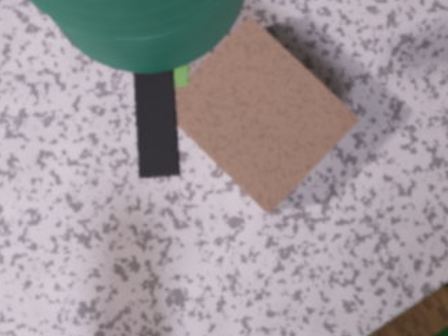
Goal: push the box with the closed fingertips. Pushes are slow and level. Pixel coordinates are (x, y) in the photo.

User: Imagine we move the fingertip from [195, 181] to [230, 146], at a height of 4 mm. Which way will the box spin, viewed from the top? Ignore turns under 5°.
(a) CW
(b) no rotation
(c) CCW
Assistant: b
